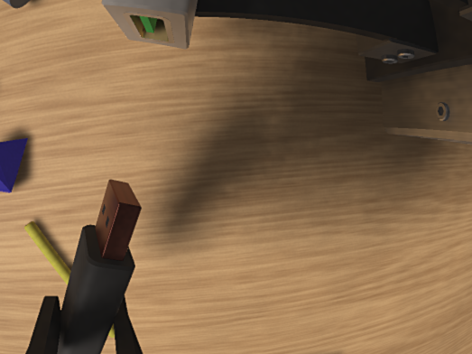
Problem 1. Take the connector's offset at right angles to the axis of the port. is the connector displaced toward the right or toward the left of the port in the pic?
toward the right

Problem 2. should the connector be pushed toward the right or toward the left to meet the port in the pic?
toward the left

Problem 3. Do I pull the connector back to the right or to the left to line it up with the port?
left

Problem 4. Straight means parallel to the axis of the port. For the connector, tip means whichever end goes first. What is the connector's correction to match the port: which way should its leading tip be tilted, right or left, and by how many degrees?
Left, 5 degrees

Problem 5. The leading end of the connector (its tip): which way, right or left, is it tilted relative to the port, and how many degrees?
Right, 5°

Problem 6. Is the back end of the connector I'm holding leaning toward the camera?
No.

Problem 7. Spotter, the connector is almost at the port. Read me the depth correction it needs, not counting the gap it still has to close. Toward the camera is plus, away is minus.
+5.7 mm
